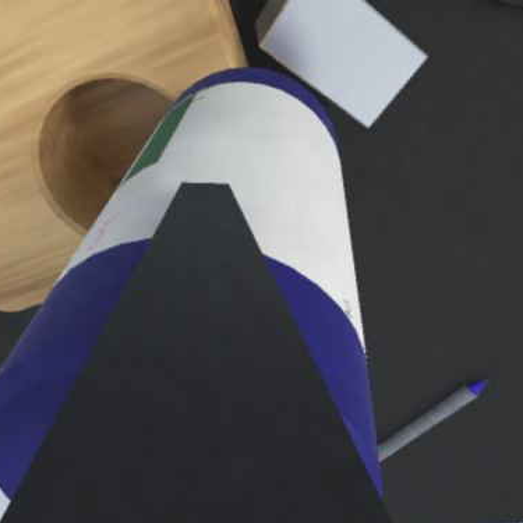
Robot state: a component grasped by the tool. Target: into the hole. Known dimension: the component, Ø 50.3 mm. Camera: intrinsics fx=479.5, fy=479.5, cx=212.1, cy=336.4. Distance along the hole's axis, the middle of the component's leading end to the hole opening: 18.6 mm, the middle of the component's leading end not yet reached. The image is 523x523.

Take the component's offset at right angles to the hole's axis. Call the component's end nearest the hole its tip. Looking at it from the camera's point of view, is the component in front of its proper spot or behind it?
front
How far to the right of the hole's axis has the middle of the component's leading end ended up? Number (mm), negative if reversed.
35.2
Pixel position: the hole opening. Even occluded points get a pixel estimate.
(122, 173)
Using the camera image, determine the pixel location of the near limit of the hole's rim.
(134, 83)
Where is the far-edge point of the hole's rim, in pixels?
(113, 244)
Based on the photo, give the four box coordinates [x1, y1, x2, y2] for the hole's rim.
[36, 80, 207, 246]
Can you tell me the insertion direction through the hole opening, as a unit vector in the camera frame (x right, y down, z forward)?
[0.04, -0.67, 0.74]
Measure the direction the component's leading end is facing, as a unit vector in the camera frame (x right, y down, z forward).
[0.14, -0.67, 0.73]
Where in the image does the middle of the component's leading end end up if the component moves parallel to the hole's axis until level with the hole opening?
(244, 140)
